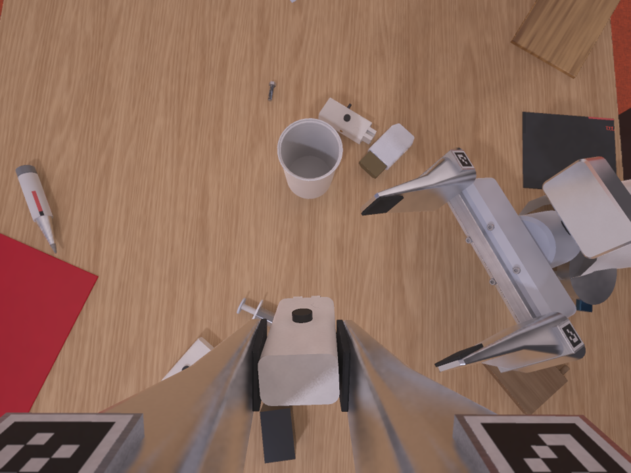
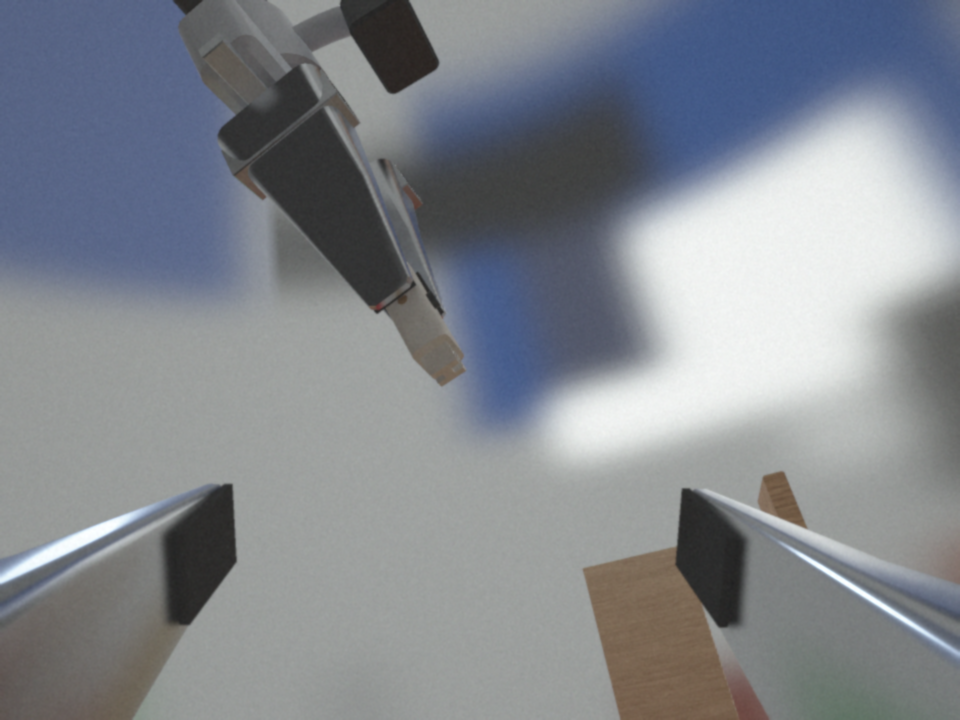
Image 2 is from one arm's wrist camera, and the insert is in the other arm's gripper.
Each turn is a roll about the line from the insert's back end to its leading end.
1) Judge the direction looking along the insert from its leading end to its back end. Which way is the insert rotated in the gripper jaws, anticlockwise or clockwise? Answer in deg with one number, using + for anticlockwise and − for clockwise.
-4
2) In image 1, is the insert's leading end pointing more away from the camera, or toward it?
Away
